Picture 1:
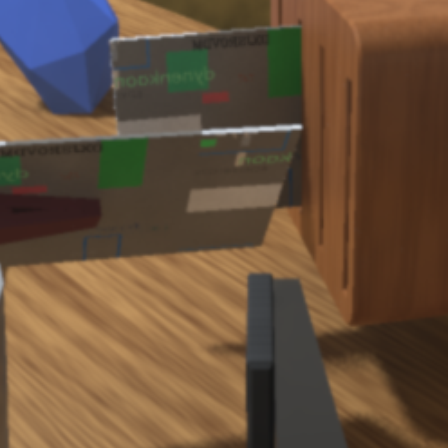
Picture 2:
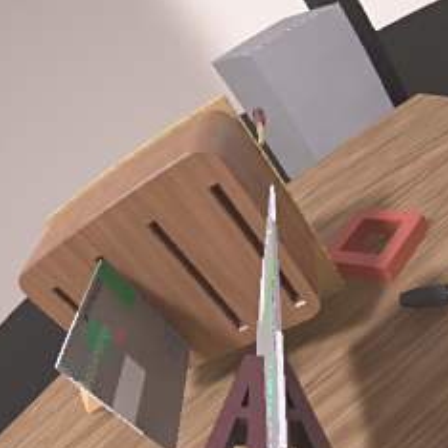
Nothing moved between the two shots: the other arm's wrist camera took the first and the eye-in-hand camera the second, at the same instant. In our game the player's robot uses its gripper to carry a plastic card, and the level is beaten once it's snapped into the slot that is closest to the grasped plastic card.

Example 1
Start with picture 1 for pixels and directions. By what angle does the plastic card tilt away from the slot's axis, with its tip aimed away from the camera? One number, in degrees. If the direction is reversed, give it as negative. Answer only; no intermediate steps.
3
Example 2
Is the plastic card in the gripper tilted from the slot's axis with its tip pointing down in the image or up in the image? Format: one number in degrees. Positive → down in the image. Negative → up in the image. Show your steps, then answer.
Tip at (280, 191)
30 mm back along its center line: (154, 199)
If it were straight, that would be at (154, 203)
The difference has a component of 4.0 px up in the image
At about 4.33 px/mm, that's 4.0 / 4.33 = 0.9 mm
Its back end leans asin(0.9 / 30) = 2° that way, so its tip points down in the image
So: 2
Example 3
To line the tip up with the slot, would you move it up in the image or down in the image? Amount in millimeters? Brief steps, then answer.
Tip at (280, 191), slot at (346, 191)
Gap along the axis ≈ 17.4 mm
Pushed straight in, it lands at (350, 184)
Its miss has a component of 7.3 px up in the image
Scale that way ≈ 4.15 px/mm
Offset = 7.3 / 4.15 = 1.8 mm
So: 1.8 mm down
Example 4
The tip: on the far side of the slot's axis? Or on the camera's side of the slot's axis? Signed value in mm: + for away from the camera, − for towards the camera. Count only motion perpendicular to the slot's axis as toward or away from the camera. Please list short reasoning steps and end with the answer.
Picture 1: tip at (280, 191), slot at (346, 191)
Picture 2: tip at (264, 267), slot at (260, 249)
Let g be the gap along the axis, d the offset away from picture 1's camera, and s the offset downward in picture 1
s ≈ -1.8 mm
In picture 1 it looks 15.7 mm out along the axis: 0.97 g + 0.25 d = 15.7
In picture 2 it looks 5.4 mm out along the axis: 0.55 g + 0.7 d + 0.45 s = 5.4
Solving: g = 17.4 mm, d = -4.8 mm
So: -4.8
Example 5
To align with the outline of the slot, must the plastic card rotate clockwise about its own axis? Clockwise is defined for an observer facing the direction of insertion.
No
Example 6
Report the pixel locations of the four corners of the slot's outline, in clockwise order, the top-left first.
(347, 79), (350, 83), (346, 294), (343, 289)
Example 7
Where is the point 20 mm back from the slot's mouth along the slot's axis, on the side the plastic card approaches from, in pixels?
(266, 200)
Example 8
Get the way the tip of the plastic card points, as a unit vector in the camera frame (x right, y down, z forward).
[0.97, -0.08, 0.22]
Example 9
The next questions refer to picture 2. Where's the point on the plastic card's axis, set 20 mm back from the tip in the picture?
(264, 306)
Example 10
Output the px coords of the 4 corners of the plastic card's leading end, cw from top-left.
(270, 190), (273, 190), (259, 331), (256, 331)
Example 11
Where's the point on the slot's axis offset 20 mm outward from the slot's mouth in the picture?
(260, 285)
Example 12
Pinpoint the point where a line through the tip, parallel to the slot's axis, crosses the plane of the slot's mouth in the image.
(264, 237)
